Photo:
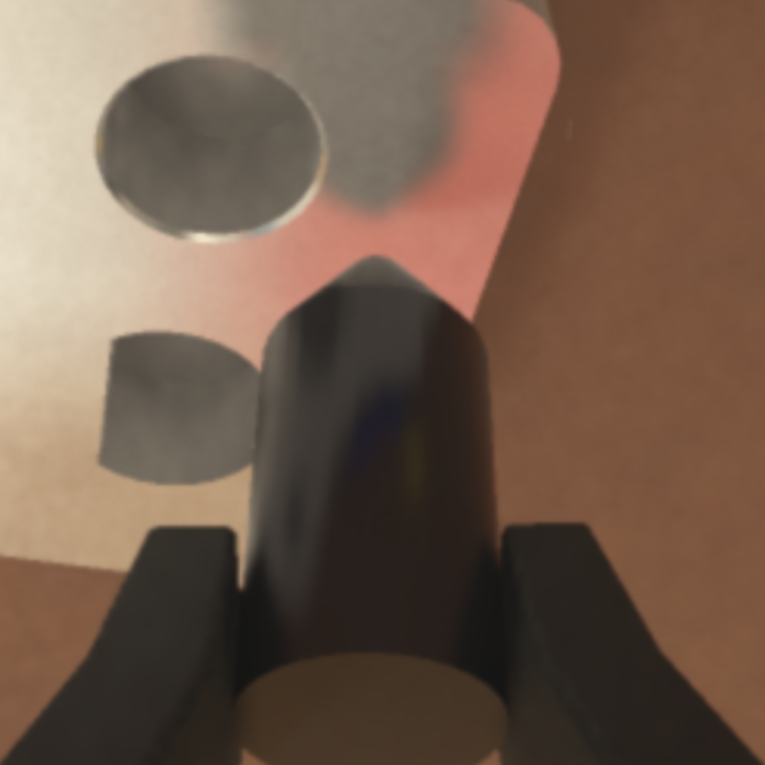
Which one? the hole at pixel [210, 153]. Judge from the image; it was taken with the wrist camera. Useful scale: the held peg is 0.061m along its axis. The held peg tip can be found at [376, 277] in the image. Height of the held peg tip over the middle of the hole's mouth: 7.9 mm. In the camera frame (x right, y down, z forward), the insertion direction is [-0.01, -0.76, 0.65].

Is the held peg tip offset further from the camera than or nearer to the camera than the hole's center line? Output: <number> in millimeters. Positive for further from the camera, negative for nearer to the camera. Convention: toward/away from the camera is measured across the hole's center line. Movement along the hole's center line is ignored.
11.6

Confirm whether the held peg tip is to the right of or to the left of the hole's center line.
right

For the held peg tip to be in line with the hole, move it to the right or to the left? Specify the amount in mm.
20.1 mm left

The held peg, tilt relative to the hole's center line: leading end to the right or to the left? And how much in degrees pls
2° right

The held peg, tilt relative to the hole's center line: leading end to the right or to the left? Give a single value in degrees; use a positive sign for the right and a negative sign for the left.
2
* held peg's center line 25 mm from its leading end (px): [374, 434]
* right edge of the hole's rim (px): [321, 157]
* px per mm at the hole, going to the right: 8.5
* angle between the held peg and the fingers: 28°
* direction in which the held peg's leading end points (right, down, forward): [0.02, -0.77, 0.64]
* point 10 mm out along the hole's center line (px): [204, 205]
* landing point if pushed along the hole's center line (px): [374, 235]
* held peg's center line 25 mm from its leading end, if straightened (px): [381, 431]
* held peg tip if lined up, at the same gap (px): [205, 194]
